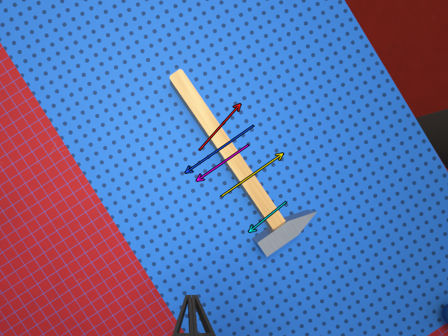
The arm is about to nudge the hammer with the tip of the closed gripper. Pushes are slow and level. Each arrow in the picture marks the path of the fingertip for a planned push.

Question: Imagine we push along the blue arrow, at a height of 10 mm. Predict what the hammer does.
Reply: It slides, and turns counterclockwise by about 30° (seen from above).
